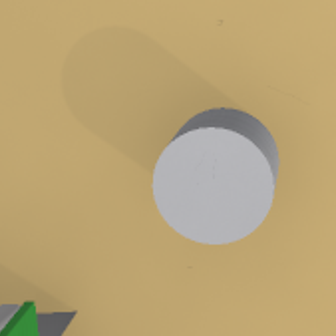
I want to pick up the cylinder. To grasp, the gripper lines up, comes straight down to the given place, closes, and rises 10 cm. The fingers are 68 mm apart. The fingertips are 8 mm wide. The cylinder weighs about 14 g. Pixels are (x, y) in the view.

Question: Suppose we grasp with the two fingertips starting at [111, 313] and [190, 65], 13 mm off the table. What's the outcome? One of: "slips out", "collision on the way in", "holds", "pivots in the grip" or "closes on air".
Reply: slips out
